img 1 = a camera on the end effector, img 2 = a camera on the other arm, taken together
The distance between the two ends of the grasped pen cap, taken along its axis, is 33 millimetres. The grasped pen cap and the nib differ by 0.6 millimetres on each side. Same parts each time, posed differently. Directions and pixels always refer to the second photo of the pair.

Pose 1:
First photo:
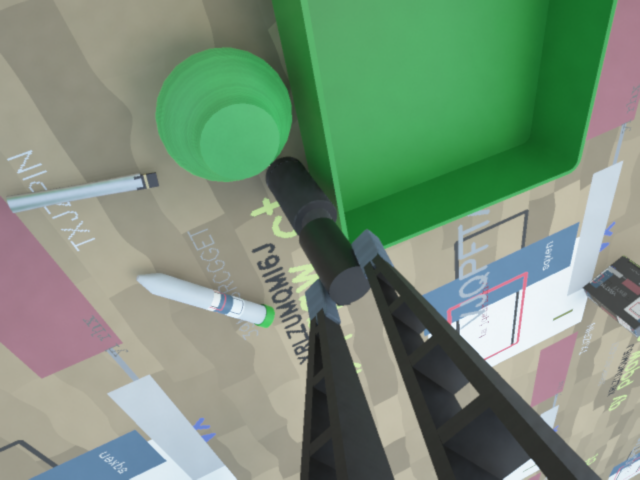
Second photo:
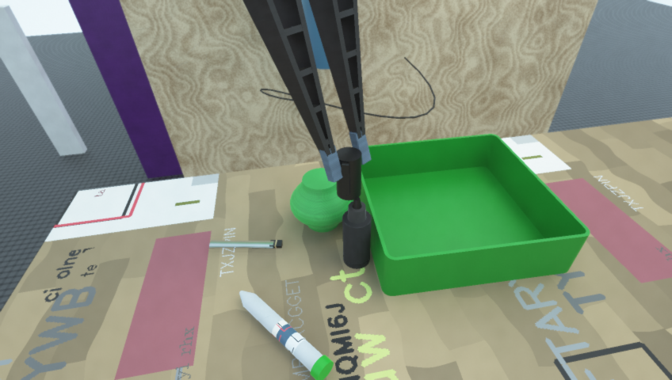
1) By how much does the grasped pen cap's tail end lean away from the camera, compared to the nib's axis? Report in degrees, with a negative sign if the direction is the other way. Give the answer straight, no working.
0
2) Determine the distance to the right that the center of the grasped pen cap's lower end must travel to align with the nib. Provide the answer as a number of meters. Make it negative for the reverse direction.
0.0058
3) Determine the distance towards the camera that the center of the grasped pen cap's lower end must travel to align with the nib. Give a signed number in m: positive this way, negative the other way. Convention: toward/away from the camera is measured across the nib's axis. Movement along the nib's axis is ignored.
0.0063
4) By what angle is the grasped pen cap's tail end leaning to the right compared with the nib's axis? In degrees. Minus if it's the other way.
0
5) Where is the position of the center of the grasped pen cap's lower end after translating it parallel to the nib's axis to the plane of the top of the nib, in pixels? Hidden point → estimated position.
(348, 193)
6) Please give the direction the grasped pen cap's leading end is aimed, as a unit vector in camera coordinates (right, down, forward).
[0.03, 0.78, 0.62]

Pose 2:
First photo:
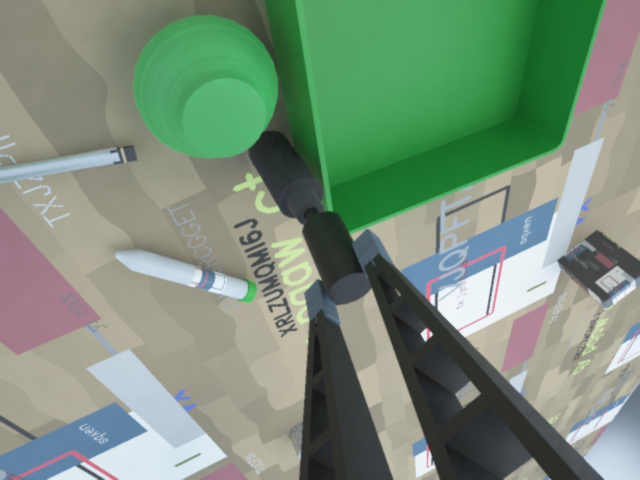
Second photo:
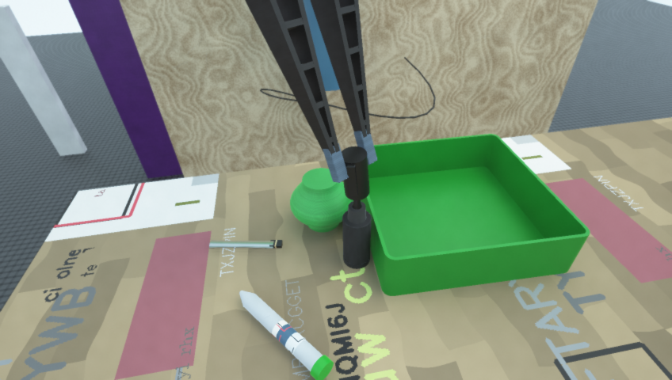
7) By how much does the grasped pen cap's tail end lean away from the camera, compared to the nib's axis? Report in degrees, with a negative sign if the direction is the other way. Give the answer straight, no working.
-5
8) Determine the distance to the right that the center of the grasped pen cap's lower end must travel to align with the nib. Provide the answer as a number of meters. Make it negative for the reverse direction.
-0.0002
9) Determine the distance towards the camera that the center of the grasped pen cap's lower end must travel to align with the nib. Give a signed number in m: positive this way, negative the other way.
0.0019
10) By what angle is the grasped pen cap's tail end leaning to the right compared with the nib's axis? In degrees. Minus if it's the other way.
-5
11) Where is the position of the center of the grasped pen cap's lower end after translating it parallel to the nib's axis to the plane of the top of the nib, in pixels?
(357, 196)
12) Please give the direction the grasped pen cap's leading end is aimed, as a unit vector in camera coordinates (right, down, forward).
[0.12, 0.72, 0.68]

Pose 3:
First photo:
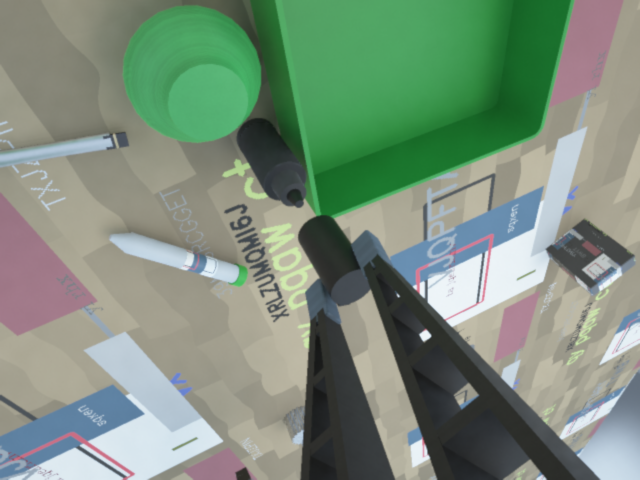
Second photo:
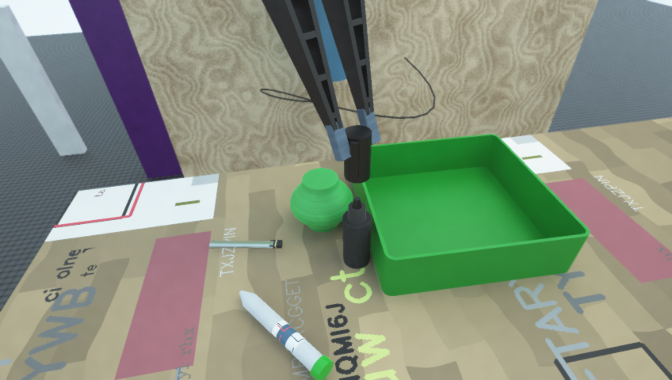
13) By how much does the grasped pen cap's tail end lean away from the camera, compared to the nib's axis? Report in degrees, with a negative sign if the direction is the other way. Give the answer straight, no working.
0
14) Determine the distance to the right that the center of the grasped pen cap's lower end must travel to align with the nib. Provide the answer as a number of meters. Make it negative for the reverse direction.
0.0000
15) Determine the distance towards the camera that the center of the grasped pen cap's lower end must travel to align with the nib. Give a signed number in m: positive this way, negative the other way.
0.0000
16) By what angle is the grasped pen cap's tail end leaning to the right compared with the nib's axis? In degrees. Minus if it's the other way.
0
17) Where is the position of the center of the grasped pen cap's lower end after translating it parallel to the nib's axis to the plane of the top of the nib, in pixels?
(357, 198)
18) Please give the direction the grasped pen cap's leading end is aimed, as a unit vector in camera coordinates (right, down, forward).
[0.03, 0.78, 0.62]

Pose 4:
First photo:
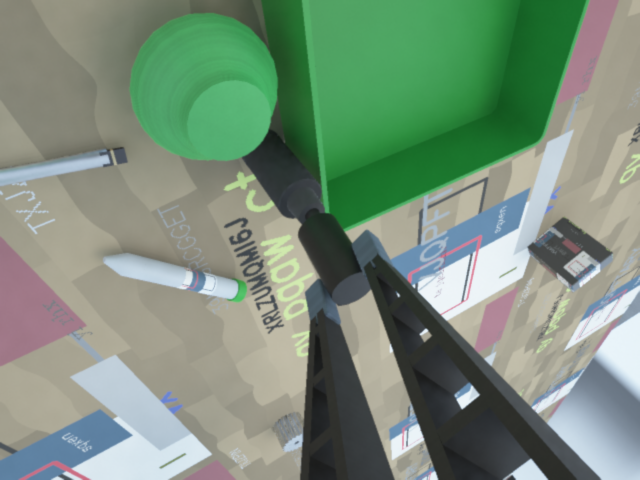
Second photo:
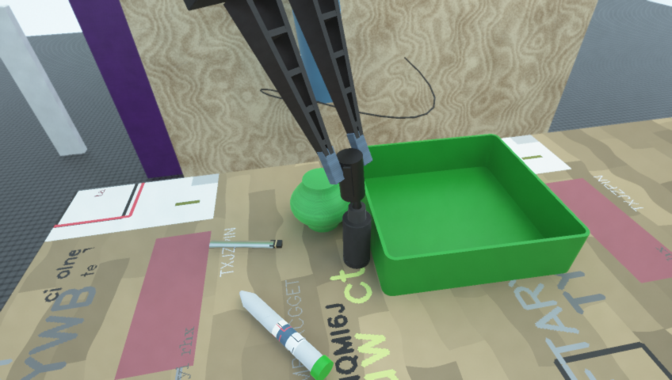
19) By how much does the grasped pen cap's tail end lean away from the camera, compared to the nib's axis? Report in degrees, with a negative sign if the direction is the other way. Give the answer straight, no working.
-3
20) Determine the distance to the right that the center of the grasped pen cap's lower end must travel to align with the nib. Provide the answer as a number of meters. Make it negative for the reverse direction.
0.0029
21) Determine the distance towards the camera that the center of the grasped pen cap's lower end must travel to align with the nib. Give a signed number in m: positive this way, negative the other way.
0.0012
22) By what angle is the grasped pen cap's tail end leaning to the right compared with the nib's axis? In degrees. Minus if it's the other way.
-4
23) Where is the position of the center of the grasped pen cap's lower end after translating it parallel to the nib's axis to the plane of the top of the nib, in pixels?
(352, 197)
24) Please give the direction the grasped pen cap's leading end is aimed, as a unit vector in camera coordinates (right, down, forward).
[0.10, 0.75, 0.65]

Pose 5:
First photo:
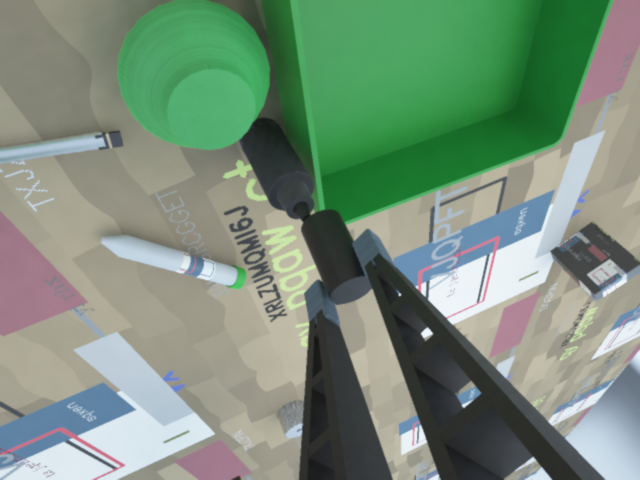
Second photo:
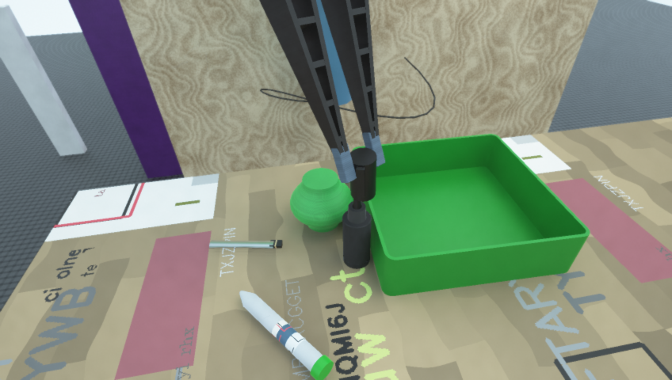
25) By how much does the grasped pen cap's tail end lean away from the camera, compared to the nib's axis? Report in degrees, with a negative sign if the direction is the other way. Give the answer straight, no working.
-7
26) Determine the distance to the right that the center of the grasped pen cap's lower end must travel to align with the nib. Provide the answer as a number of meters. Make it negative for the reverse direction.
-0.0042
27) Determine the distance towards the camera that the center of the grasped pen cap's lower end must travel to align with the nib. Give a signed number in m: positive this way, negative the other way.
0.0006
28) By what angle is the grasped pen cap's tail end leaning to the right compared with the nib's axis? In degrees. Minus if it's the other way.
-1
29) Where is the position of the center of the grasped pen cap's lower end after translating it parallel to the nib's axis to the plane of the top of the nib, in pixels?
(363, 198)
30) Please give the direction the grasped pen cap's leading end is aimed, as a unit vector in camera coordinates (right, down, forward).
[0.06, 0.70, 0.72]

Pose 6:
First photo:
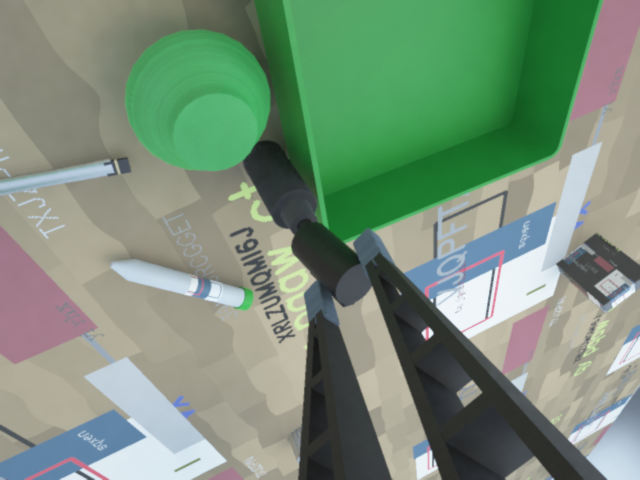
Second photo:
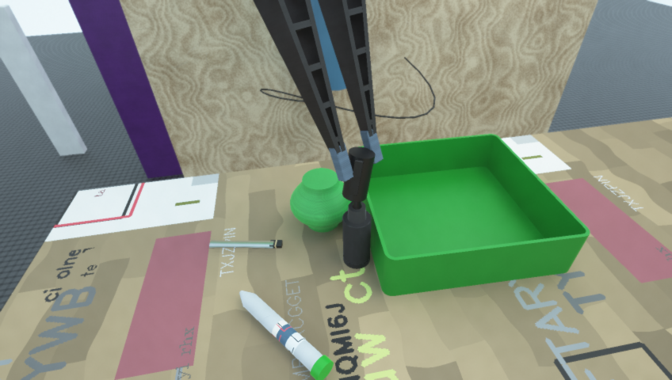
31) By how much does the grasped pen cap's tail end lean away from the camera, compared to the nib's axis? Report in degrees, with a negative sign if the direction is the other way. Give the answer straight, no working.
7
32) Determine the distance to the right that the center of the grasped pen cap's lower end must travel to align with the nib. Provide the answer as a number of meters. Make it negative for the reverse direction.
0.0019
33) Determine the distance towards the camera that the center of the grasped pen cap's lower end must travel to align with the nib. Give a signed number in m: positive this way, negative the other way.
0.0001
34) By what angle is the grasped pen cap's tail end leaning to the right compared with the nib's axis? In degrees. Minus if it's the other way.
8
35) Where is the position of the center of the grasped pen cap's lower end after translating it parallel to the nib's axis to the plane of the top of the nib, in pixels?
(354, 198)
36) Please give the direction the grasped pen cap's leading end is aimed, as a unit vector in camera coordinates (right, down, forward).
[-0.12, 0.85, 0.52]
